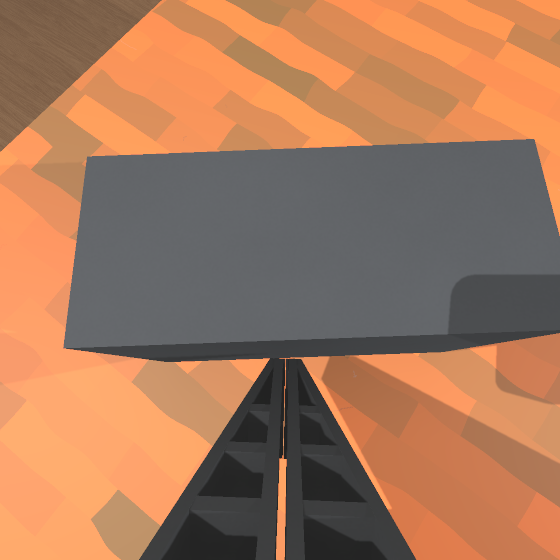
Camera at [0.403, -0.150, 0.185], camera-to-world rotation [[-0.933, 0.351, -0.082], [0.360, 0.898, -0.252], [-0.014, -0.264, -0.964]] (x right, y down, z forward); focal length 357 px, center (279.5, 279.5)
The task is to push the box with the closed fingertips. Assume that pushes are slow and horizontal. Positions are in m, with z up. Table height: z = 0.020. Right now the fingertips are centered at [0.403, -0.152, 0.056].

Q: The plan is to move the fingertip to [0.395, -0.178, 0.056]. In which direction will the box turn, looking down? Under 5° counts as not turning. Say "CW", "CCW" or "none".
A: CW

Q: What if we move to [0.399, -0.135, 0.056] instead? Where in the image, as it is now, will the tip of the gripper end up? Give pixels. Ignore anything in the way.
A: [311, 414]

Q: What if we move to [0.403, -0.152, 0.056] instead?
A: [285, 372]
